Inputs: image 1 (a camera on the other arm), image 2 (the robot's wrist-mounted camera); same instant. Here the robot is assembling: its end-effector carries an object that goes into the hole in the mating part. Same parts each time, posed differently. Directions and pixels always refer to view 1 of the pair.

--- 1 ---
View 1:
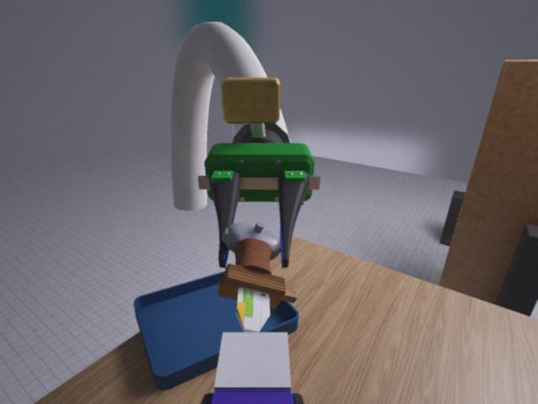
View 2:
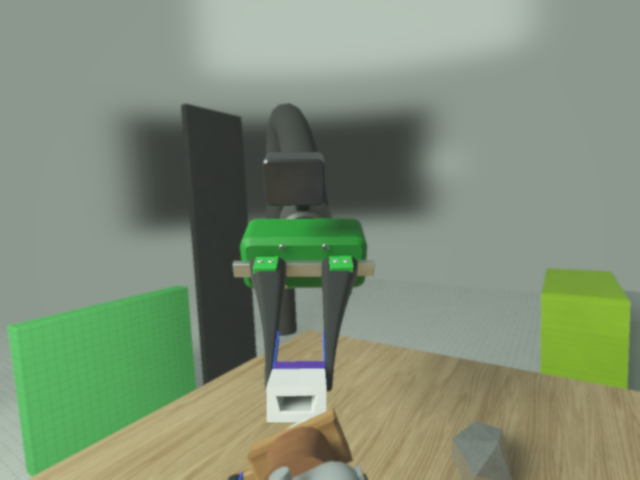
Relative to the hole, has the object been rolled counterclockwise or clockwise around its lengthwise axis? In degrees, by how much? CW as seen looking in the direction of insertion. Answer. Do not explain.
Counterclockwise, 22 degrees
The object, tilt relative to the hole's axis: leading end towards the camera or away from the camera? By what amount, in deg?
Away, 6 degrees
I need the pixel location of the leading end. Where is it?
[251, 331]
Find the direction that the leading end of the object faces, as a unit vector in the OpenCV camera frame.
[0.03, 0.56, -0.83]

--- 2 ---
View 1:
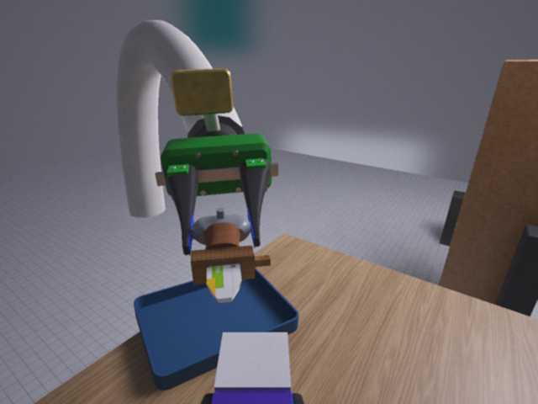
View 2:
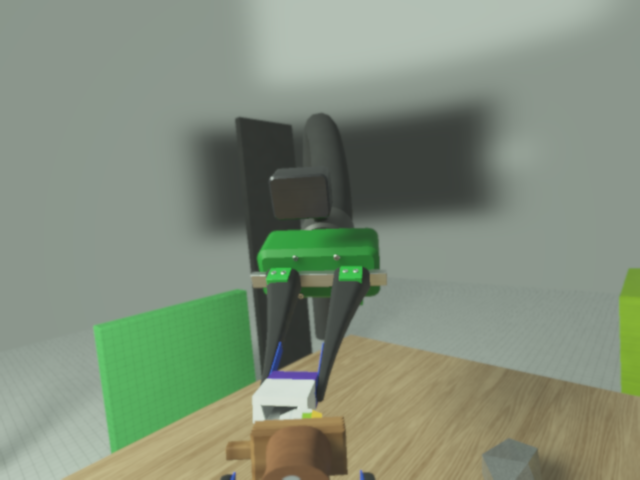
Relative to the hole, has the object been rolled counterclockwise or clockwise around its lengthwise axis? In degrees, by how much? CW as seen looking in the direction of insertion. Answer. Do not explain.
Counterclockwise, 1 degree
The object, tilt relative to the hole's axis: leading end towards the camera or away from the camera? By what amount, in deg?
Towards, 2 degrees
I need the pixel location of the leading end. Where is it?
[225, 300]
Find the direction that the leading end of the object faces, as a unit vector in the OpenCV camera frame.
[0.16, 0.45, -0.88]

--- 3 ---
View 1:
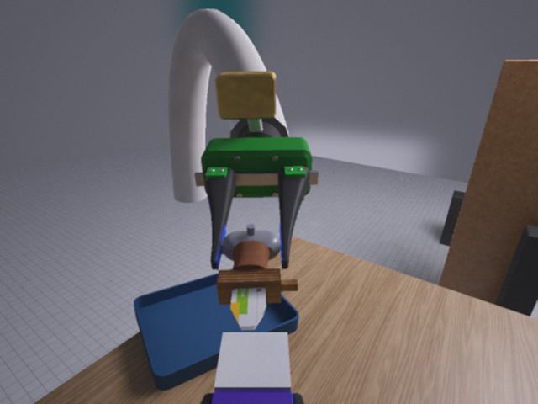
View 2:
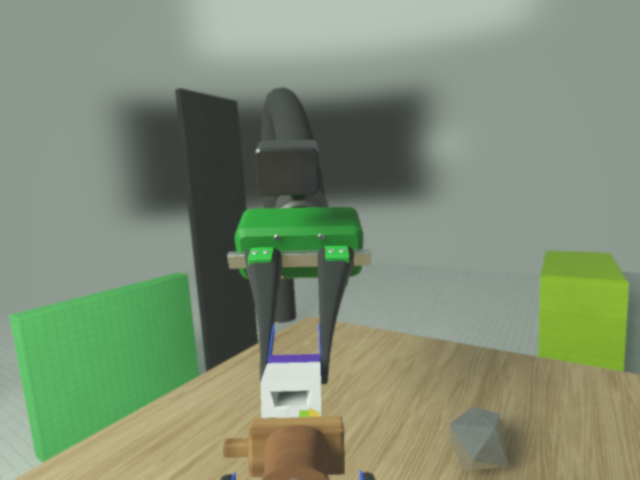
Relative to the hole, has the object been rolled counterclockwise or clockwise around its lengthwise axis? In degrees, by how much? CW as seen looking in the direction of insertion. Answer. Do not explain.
Clockwise, 1 degree
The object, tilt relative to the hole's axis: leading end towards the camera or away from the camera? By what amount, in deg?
Away, 1 degree
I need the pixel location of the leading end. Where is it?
[247, 328]
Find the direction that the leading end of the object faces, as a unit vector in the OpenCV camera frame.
[0.02, 0.47, -0.88]

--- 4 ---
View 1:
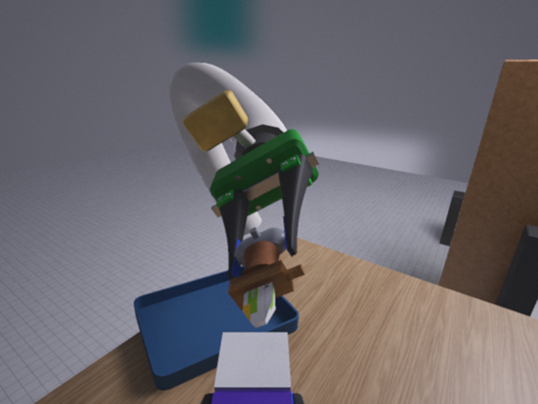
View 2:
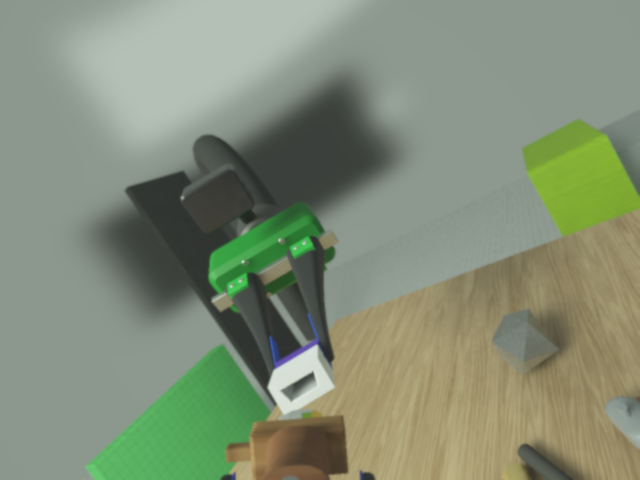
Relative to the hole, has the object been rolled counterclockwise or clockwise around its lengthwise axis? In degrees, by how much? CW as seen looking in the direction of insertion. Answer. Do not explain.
Clockwise, 26 degrees
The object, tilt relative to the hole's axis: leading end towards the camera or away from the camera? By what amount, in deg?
0 degrees
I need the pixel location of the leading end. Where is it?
[260, 324]
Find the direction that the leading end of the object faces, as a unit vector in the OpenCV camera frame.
[0.01, 0.46, -0.89]

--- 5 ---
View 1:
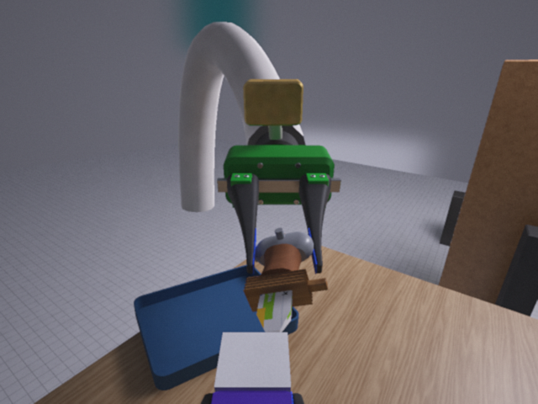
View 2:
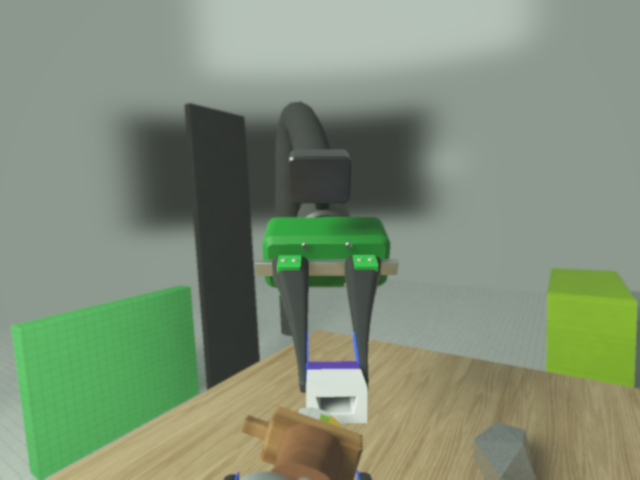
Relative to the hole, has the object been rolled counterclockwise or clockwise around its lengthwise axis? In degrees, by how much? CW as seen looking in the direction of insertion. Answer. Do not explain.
Clockwise, 17 degrees
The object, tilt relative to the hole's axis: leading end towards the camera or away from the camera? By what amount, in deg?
0 degrees
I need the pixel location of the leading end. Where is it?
[273, 332]
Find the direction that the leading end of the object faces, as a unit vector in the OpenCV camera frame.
[-0.12, 0.46, -0.88]

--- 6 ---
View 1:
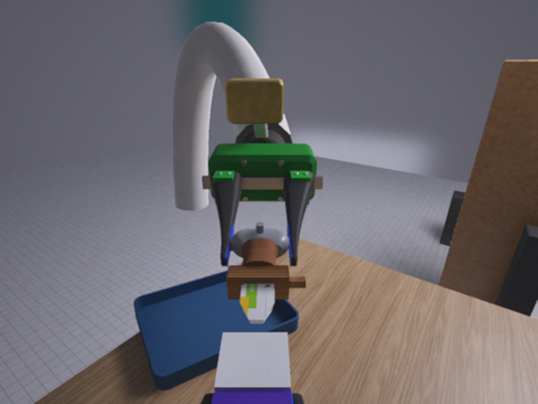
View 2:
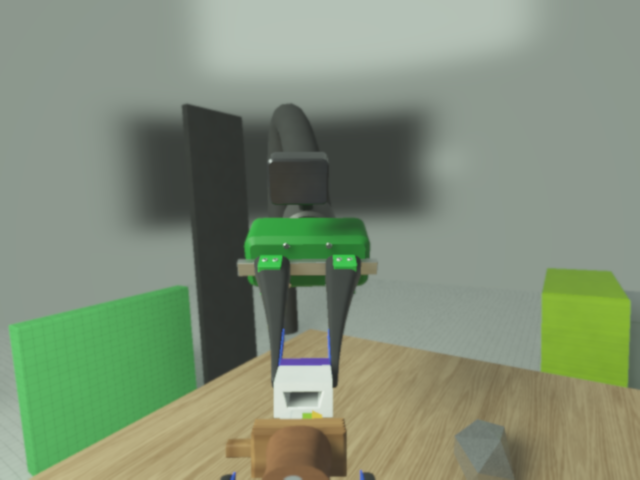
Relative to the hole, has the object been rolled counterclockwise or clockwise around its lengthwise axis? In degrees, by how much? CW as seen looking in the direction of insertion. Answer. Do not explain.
0 degrees
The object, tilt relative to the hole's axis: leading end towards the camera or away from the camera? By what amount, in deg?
0 degrees
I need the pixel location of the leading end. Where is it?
[256, 321]
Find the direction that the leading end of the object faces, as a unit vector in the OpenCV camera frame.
[0.00, 0.46, -0.89]
